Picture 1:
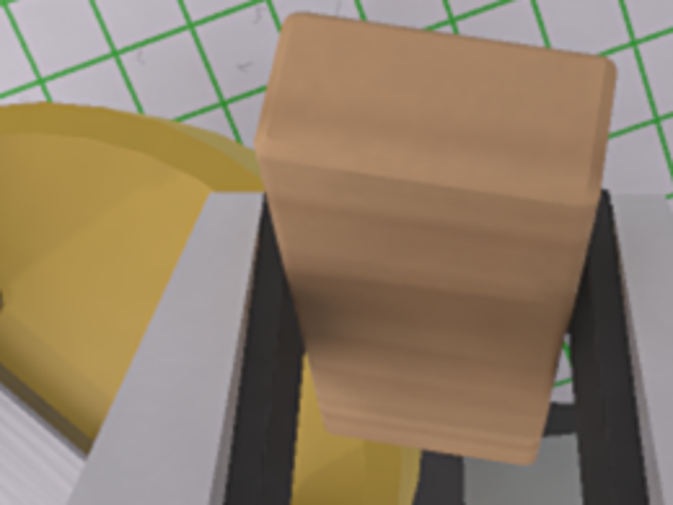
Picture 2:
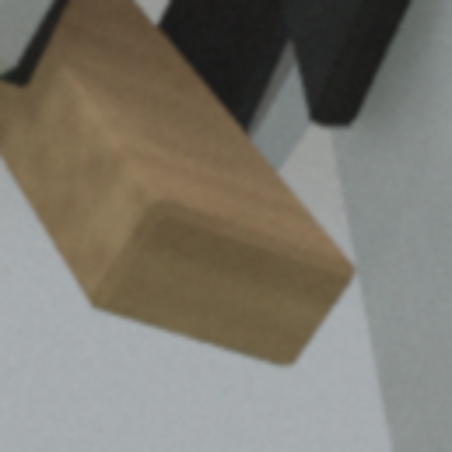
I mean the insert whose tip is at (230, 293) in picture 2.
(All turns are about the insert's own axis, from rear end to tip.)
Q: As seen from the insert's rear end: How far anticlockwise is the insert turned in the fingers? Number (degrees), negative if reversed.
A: -10
